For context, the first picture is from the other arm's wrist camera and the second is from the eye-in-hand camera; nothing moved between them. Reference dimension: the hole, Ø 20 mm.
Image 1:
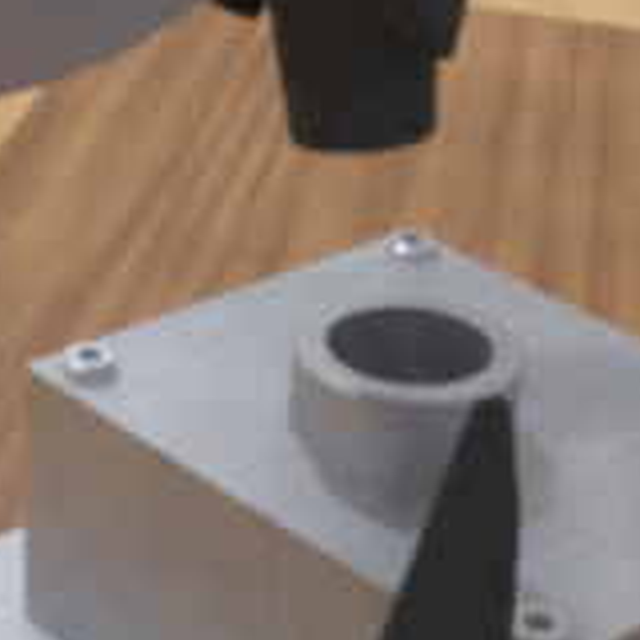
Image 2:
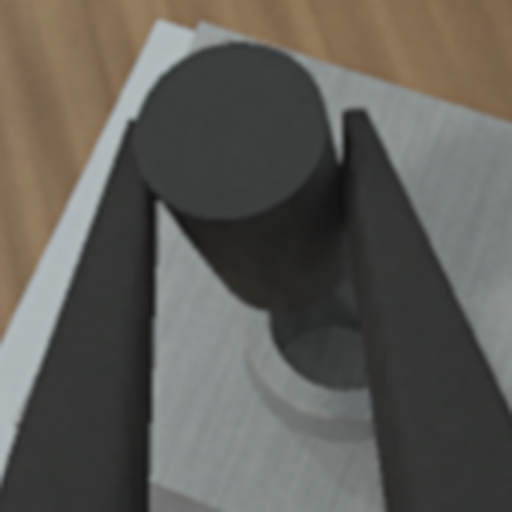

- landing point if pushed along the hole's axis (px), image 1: (345, 329)
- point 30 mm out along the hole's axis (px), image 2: (351, 226)
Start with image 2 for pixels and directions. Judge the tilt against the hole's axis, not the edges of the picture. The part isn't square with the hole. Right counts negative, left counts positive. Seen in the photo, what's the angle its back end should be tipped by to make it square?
-10°
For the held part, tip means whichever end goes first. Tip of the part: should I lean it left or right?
Left.
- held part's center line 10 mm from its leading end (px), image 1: (357, 45)
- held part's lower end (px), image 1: (363, 130)
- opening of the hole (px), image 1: (409, 344)
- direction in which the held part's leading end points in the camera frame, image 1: [0.05, 0.93, 0.36]
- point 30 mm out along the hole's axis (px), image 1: (434, 105)
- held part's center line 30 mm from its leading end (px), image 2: (231, 133)
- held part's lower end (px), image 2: (282, 245)
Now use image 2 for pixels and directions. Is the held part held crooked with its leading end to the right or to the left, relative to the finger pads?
right
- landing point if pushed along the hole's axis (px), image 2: (283, 319)
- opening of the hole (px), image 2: (343, 317)
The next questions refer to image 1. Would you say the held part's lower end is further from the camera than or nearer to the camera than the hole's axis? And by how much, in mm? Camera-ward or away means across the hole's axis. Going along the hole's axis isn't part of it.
further, 2 mm
